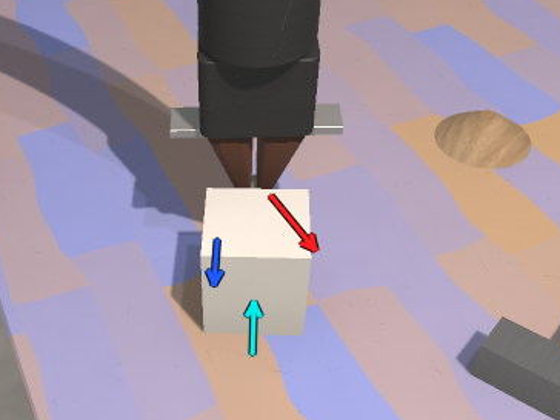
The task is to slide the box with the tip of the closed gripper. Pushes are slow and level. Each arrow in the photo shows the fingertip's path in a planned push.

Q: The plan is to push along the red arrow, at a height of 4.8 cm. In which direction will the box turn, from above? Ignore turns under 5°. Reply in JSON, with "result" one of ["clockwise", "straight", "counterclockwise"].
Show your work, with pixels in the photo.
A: The push goes from (271, 196) to (314, 249).
In the photo, it goes mostly down.
The center of mass is at (255, 262). Projected to the push's height, it's at (255, 248).
The push's line passes right of the center of mass.
Pushing down, right of the center of mass, turns it clockwise.
Answer: {"result": "clockwise"}
